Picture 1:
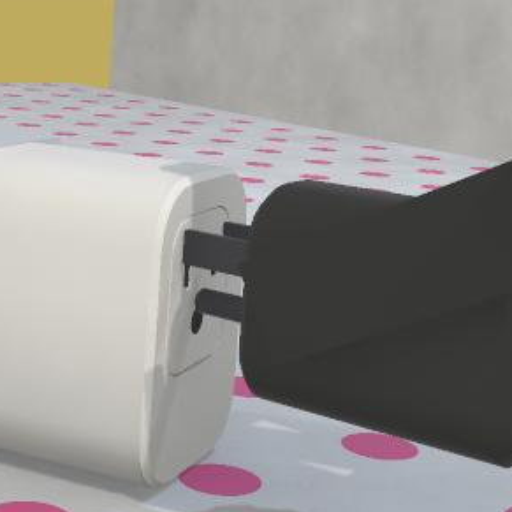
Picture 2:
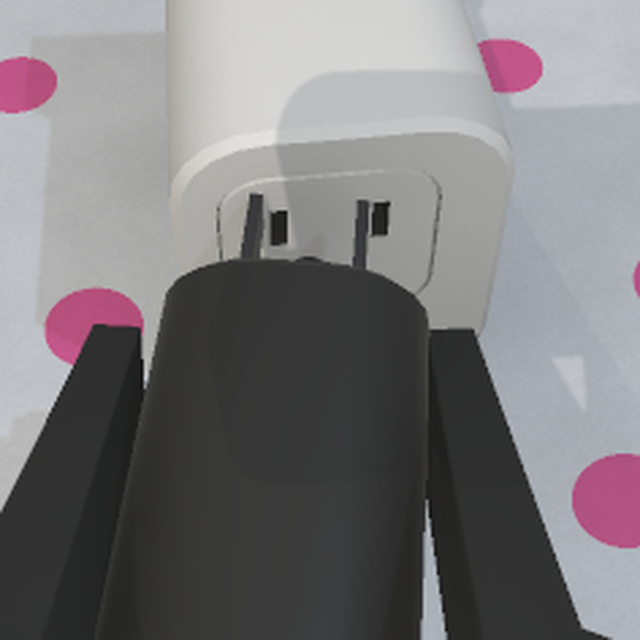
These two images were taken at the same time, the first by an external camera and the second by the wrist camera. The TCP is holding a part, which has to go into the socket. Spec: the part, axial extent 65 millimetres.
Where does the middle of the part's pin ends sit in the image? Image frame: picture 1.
[202, 269]
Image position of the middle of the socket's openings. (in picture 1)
[199, 289]
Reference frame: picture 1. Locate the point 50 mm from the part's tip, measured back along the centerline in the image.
[457, 325]
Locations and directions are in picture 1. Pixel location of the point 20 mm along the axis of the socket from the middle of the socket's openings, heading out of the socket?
[300, 307]
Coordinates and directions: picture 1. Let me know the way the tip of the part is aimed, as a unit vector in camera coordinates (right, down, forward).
[-0.78, -0.13, 0.61]
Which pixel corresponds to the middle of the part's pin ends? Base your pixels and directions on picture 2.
[310, 237]
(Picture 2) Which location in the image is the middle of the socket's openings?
[329, 248]
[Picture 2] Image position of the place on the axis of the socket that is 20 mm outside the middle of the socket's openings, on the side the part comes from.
[350, 378]
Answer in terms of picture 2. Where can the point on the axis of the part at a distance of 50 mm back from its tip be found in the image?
[268, 613]
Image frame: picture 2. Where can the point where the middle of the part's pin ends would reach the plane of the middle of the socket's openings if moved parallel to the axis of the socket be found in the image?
[308, 228]
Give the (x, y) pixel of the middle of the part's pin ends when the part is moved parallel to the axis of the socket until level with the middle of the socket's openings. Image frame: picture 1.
[195, 267]
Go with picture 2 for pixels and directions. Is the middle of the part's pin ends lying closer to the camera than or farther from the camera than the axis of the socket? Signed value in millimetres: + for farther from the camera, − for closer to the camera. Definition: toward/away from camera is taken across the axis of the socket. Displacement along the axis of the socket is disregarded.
-5
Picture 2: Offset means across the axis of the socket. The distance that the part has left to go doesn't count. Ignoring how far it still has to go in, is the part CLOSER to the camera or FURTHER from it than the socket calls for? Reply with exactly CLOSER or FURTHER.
CLOSER
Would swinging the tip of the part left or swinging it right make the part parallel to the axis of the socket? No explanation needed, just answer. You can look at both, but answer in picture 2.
Left
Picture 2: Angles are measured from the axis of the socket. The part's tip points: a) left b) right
b
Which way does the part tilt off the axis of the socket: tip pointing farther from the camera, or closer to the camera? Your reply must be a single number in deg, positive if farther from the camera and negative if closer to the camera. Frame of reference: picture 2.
+1
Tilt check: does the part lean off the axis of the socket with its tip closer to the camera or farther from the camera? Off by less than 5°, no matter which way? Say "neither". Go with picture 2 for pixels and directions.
neither
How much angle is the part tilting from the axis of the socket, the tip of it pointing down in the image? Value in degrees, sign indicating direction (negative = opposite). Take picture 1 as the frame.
-3
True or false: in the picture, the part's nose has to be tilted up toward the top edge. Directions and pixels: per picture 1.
False
